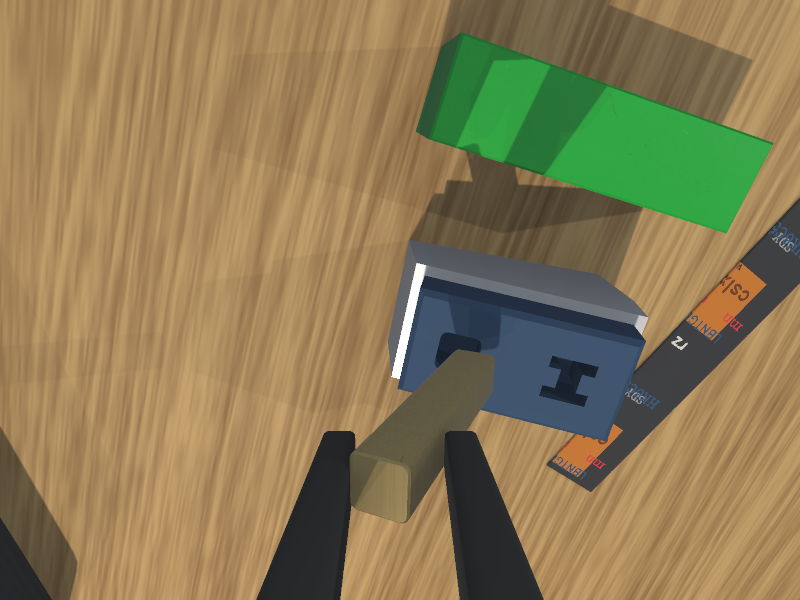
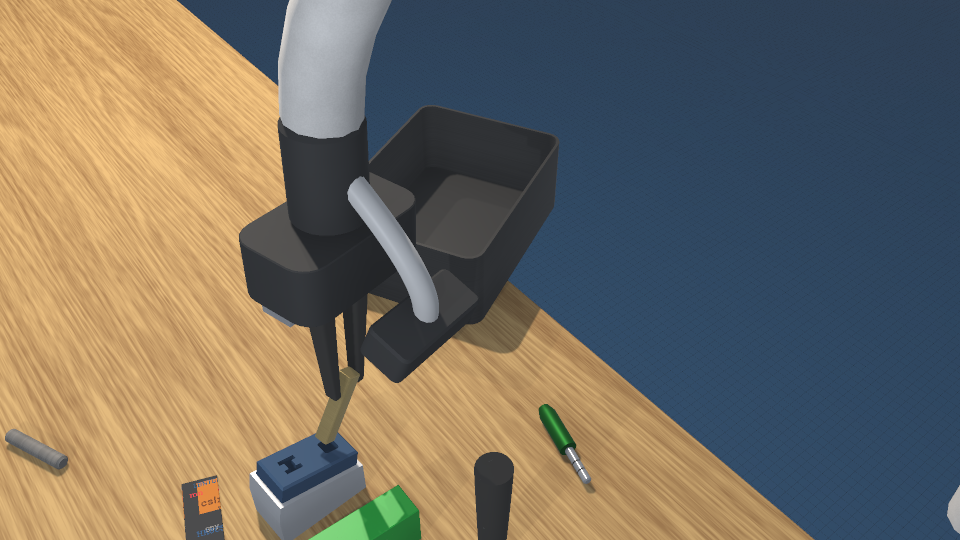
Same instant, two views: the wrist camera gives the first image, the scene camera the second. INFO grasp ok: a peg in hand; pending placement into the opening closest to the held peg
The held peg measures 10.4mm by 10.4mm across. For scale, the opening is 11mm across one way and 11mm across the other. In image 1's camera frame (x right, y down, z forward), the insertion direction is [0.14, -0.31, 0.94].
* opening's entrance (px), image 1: x=457, y=354
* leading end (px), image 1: x=473, y=371
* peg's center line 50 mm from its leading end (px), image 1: x=387, y=476
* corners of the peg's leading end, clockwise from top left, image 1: x=453, y=348, x=495, y=354, x=492, y=395, x=451, y=387
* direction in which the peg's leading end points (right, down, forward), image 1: [0.40, -0.21, 0.89]
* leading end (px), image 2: x=324, y=438
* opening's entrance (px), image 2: x=328, y=445
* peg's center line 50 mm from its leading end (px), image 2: x=348, y=376
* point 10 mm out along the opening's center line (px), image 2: x=328, y=434
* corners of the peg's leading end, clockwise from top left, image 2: x=313, y=436, x=324, y=431, x=335, y=440, x=325, y=445
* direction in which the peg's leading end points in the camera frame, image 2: [-0.37, 0.85, 0.37]
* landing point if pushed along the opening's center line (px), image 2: x=323, y=449
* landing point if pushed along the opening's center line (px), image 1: x=473, y=354
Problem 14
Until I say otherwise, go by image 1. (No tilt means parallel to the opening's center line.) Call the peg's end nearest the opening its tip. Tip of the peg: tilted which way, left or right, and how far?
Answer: 15° to the right
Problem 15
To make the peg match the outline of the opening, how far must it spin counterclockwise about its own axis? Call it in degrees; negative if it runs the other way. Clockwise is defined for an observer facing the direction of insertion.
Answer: -11
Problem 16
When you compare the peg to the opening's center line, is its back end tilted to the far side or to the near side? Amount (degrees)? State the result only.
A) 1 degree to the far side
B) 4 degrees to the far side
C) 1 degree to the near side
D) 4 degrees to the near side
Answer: D
